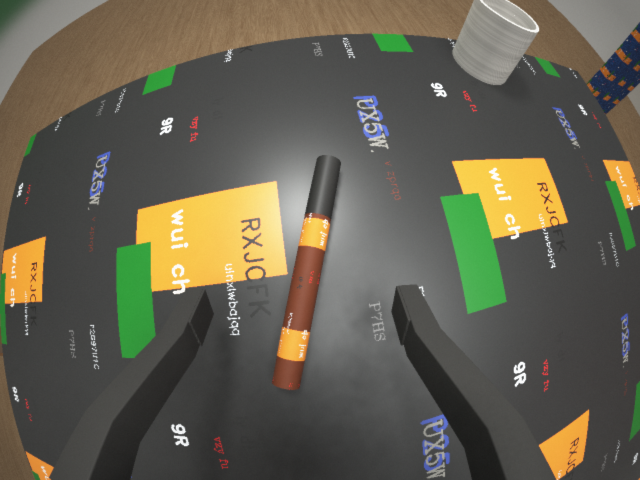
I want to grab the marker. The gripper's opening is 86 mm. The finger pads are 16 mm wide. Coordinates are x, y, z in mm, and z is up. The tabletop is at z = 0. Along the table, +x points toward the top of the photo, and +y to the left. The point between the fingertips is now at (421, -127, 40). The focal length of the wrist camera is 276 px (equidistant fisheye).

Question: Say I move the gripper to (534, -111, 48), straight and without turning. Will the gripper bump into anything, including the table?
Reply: No.

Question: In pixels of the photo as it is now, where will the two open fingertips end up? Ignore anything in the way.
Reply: (206, 105) and (350, 94)

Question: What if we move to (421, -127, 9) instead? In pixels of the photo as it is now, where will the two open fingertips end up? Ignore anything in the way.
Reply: (230, 303) and (379, 301)

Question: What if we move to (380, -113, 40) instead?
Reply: (184, 382) and (363, 389)

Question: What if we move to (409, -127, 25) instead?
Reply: (221, 326) and (387, 324)
